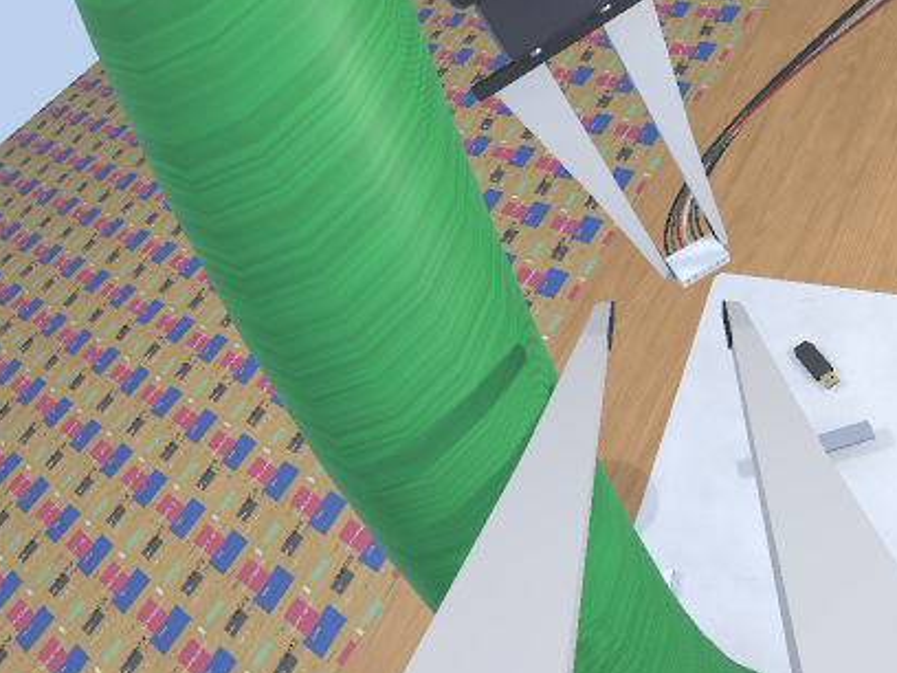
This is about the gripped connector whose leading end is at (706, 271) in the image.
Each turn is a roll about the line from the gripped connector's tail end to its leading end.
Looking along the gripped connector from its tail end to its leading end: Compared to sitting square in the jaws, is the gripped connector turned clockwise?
No

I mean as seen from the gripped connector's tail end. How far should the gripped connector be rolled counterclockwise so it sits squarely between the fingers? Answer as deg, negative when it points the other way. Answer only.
-6

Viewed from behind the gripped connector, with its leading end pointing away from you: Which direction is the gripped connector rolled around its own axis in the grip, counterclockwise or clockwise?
Counterclockwise
